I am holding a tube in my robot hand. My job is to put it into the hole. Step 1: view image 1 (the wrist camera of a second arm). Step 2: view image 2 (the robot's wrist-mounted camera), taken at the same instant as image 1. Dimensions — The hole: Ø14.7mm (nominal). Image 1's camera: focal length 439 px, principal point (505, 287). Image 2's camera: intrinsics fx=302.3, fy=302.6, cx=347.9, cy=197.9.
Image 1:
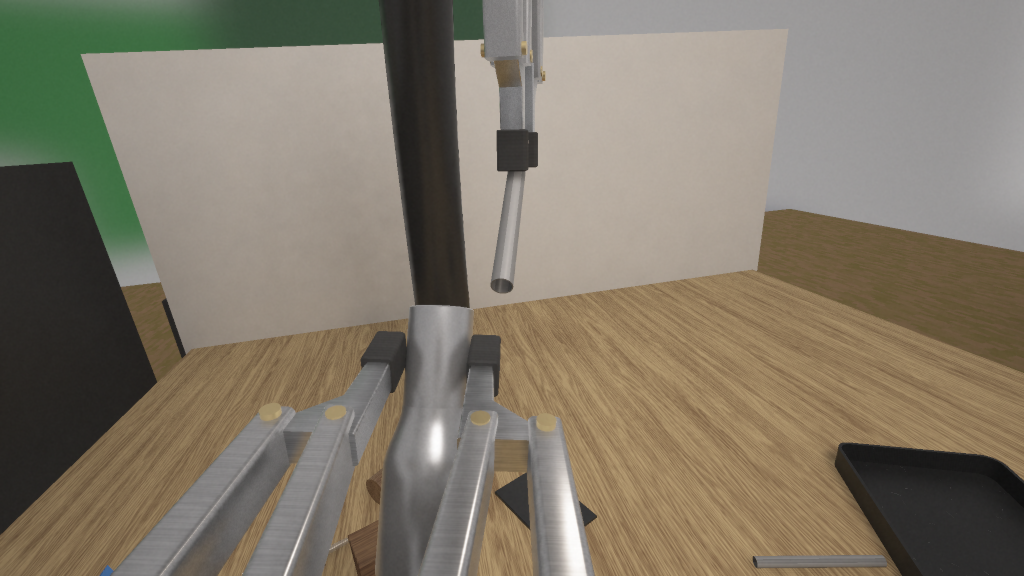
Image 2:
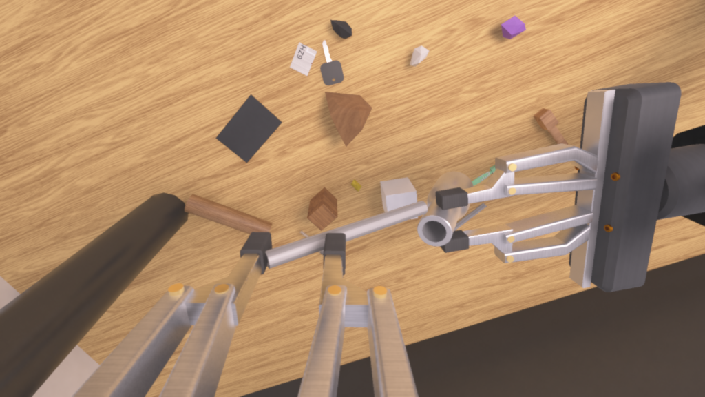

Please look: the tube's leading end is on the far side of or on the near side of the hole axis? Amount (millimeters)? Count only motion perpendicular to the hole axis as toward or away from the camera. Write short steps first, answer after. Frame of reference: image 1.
Image 1: tip at (501, 286), hole at (442, 308)
Image 2: tip at (422, 207), hole at (434, 231)
Let g be the gap along the axis, d the offset away from image 1's camera, and s the offset to the right in image 1
s ≈ 19.7 mm
In image 1 it looks 8.6 mm out along the axis: 1.0 g - 0.09 d + 0.01 s = 8.6
In image 2 it looks -11.3 mm across the axis (right is positive): -0.87 d - 0.49 s = -11.3
Solving: g = 8.6 mm, d = 1.9 mm
So: 1.9 mm to the far side

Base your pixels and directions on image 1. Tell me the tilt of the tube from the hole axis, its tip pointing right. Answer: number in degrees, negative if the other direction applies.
-6

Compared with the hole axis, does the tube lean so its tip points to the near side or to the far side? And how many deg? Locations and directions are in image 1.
32° to the near side
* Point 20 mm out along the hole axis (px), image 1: (445, 249)
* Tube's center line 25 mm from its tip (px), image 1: (508, 236)
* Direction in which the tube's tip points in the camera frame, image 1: [-0.09, 0.76, -0.65]
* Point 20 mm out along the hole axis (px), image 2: (426, 247)
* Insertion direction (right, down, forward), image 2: [0.44, -0.36, 0.82]
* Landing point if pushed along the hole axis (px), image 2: (426, 201)
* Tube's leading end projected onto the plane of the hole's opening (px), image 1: (500, 311)

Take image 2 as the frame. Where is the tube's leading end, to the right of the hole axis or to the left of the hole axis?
Left

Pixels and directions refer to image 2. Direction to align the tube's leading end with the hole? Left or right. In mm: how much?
12.4 mm right
